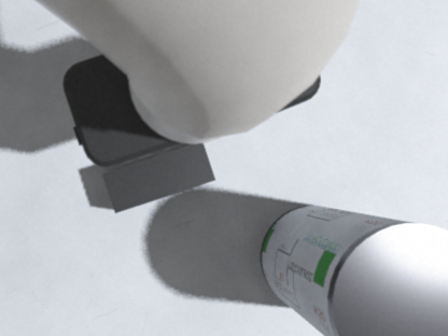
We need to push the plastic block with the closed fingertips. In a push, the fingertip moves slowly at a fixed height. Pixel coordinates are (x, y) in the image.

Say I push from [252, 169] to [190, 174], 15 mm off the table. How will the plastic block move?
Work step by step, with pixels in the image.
In the image, it goes mostly left.
The center of mass is at [157, 177].
The push's line passes through the center of mass.
Pushing left, through the center of mass, slides it with almost no turn.
Answer: It slides along with almost no turn.
